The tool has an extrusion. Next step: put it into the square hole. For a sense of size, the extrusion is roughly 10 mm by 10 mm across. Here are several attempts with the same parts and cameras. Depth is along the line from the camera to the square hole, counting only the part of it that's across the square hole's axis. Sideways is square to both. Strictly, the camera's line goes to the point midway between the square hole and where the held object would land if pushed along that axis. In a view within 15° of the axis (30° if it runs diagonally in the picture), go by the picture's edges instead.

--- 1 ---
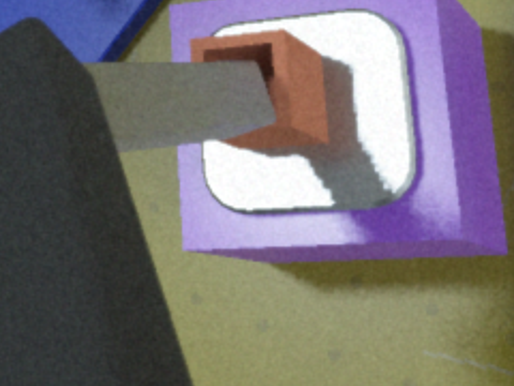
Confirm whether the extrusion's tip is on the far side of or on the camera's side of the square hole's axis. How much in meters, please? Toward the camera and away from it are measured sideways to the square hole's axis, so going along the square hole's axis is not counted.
0.0027 m to the camera's side

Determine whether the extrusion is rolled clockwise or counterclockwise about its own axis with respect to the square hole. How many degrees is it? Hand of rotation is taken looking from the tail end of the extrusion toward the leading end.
13 degrees counterclockwise

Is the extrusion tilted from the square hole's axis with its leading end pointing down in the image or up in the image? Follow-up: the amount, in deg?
11 degrees up

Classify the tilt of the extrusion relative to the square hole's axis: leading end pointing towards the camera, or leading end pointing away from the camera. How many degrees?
1 degree towards
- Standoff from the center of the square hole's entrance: 0.0042 m

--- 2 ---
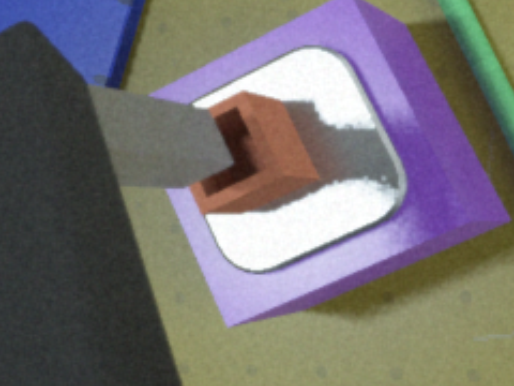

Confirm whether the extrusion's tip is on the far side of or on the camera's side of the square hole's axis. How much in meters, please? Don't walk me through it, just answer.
0.0000 m

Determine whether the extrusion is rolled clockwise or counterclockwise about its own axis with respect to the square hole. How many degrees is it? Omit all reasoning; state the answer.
0 degrees

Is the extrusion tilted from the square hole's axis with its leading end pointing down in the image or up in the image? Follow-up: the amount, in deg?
0 degrees

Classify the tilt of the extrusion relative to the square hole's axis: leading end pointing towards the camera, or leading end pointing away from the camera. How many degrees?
0 degrees
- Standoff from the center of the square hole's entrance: 0.0143 m

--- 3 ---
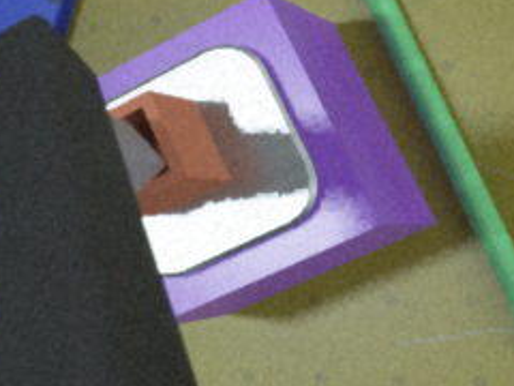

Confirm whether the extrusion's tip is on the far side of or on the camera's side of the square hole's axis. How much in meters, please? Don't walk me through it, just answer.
0.0009 m to the camera's side

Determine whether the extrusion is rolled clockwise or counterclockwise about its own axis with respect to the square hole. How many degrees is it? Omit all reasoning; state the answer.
18 degrees counterclockwise

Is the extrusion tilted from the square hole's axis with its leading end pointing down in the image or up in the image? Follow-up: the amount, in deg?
2 degrees down

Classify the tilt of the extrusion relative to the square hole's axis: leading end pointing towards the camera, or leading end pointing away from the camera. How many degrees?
8 degrees away
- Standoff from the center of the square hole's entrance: 0.0031 m
